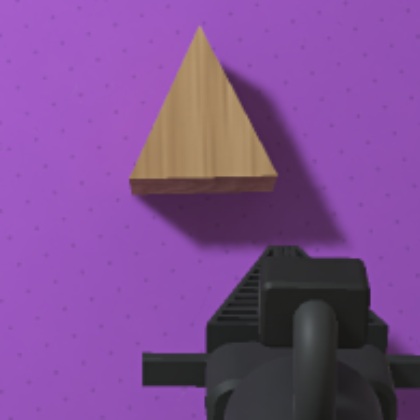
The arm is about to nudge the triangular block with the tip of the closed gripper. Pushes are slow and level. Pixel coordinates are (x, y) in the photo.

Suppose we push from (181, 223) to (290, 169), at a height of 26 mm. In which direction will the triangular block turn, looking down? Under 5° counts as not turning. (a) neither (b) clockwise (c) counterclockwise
c
